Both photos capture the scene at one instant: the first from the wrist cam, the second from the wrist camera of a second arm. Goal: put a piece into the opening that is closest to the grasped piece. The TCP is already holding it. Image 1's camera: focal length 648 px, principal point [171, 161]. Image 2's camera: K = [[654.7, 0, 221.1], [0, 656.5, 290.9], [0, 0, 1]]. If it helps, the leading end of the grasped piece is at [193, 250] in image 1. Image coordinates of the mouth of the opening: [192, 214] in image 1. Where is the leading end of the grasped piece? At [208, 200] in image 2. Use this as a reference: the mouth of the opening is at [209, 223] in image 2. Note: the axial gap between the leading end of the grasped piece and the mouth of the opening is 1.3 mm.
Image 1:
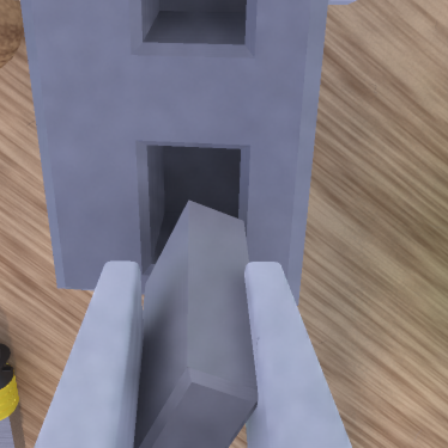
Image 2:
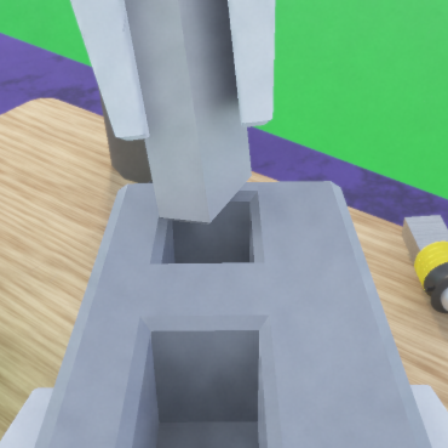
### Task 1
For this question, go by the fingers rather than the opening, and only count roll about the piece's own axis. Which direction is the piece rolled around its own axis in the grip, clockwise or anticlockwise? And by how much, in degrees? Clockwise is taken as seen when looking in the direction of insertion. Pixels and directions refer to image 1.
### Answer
24° clockwise

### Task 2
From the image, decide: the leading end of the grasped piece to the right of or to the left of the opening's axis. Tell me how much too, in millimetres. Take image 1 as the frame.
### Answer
0.9 mm right

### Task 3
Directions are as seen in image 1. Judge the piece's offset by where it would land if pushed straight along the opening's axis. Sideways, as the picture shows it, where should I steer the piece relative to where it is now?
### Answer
Further left

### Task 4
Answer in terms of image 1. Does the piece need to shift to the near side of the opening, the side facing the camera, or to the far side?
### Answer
near

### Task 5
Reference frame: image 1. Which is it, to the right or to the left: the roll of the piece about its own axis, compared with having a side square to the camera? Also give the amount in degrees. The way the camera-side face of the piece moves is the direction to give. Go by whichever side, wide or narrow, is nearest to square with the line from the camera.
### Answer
24° right

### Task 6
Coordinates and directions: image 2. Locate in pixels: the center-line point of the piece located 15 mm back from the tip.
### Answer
[194, 101]

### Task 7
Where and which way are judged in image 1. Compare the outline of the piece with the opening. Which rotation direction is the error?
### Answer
Clockwise

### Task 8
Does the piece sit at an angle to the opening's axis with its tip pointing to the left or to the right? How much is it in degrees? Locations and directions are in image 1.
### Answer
6° left

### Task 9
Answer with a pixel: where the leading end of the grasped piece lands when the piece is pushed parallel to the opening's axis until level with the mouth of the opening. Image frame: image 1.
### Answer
[194, 244]

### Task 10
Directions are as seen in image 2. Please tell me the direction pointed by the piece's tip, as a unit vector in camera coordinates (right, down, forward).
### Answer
[0.12, 0.82, 0.56]

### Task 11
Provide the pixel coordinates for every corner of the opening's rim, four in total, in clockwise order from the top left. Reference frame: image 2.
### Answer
[170, 195], [250, 194], [254, 257], [160, 259]

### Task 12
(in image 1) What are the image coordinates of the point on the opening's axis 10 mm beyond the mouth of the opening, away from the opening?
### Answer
[184, 258]

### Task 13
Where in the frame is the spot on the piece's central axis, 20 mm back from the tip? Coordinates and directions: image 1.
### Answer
[193, 353]

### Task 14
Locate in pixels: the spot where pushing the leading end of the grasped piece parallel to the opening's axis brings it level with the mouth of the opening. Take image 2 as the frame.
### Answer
[208, 208]

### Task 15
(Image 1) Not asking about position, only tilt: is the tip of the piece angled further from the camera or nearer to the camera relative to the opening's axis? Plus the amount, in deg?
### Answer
2° further

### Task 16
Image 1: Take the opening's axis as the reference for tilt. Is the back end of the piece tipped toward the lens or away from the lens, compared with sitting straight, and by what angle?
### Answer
Toward the lens, 2°
